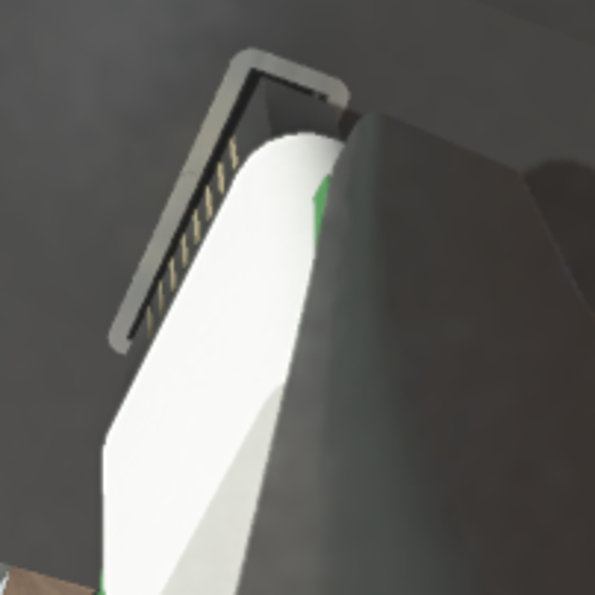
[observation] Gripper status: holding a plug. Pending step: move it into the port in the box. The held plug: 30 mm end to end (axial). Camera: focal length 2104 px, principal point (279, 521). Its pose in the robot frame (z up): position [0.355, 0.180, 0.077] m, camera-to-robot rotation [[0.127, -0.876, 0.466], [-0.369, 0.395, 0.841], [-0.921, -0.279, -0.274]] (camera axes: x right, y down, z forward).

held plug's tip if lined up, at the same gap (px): (223, 232)
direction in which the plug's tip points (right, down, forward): [-0.08, -0.59, 0.80]
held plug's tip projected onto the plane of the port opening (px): (225, 223)

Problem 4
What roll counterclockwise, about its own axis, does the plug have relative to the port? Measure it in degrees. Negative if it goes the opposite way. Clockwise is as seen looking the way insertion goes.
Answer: -2.5

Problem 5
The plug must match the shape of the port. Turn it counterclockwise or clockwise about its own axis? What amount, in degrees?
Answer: 2.5° counterclockwise
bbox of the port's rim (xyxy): [125, 65, 330, 362]
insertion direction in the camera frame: [-0.03, -0.66, 0.75]

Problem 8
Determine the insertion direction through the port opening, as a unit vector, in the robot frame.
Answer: [0.92, 0.39, 0.00]

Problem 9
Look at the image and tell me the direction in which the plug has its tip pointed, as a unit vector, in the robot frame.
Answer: [0.88, 0.47, 0.01]
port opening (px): (223, 222)
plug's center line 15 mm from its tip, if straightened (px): (226, 391)
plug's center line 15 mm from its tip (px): (240, 371)
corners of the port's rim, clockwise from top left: (250, 65), (330, 94), (198, 362), (125, 338)

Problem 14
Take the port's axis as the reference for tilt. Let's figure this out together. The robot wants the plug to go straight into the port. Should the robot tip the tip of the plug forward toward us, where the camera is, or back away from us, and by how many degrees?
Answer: Forward toward us, 4.8 degrees.
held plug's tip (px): (225, 234)

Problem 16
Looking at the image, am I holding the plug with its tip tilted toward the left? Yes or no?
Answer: Yes
